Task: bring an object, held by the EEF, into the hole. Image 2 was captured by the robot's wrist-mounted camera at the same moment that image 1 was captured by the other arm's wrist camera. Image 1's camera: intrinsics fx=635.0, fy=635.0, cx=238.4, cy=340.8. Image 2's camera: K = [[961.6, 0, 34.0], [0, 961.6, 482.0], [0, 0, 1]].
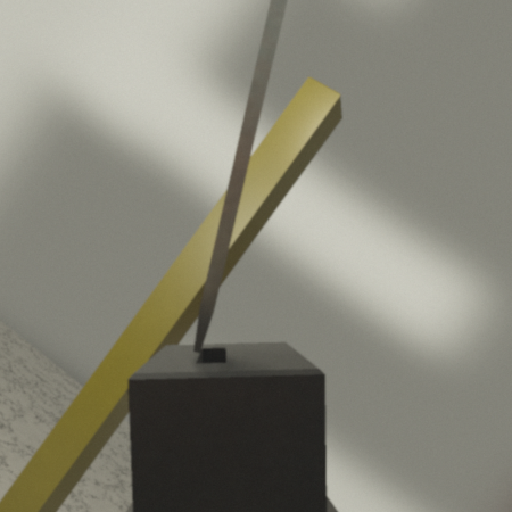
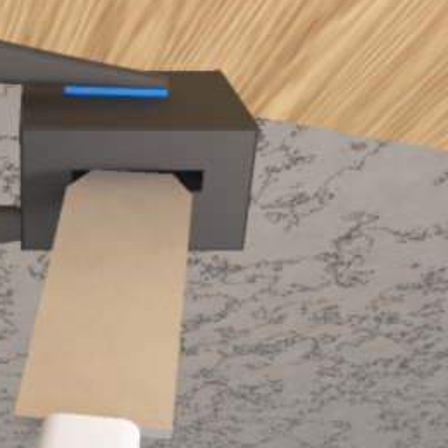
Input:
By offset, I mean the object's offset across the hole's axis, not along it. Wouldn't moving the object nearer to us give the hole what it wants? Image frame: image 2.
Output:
No
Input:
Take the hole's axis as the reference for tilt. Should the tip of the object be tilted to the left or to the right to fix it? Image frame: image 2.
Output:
The tip should be tilted to the left.
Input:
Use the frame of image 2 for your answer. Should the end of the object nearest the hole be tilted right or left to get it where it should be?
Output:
left
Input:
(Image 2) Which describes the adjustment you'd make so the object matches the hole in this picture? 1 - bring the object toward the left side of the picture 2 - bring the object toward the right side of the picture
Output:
2
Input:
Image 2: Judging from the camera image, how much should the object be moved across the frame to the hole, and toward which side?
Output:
0.6 mm toward the right
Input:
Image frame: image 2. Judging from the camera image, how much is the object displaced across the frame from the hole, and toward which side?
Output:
0.6 mm toward the left
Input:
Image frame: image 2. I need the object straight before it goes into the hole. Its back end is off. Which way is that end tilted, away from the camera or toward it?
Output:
Away from the camera.
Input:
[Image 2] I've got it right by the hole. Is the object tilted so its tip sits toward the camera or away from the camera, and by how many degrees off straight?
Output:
Tip toward the camera, 12°
